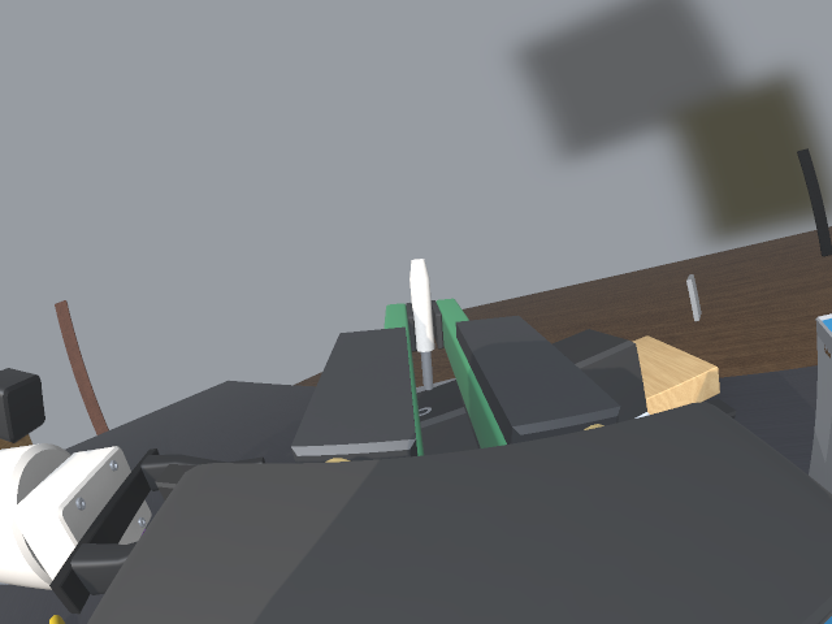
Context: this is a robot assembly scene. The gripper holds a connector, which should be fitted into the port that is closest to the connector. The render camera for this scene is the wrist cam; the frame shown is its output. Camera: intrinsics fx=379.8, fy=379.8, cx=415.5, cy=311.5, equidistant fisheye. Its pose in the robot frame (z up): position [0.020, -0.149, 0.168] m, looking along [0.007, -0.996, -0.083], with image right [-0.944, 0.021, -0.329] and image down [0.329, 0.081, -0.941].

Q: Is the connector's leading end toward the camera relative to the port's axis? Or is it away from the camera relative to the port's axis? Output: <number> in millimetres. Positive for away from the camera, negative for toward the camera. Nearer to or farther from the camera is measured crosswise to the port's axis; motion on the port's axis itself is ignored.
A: 3.3
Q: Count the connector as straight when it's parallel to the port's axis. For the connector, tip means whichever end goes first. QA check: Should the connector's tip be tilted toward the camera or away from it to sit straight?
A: The tip should be tilted 11° toward the camera.
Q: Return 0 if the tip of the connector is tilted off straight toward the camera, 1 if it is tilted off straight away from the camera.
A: 1
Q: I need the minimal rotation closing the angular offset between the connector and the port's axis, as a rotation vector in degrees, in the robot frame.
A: [10, 14, 0]
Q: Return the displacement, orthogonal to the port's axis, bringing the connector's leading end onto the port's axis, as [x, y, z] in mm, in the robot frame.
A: [5.4, 3.6, 0.0]
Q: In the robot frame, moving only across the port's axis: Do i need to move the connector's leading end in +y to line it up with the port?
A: yes
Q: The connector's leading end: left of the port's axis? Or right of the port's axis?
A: right
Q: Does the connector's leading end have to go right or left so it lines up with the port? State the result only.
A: left
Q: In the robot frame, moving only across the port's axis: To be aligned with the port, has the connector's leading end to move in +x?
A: yes
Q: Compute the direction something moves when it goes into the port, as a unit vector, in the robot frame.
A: [0.00, 0.00, -1.00]
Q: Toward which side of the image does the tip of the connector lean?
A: Left
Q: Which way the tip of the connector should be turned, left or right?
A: It should be turned to the right.
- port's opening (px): (422, 411)
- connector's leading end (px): (428, 389)
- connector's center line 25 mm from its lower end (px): (424, 331)
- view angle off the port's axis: 71°
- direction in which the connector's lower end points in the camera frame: [0.09, 0.96, 0.26]
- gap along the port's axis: 7.3 mm
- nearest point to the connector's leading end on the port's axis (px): (416, 395)
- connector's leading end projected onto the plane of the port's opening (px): (434, 404)
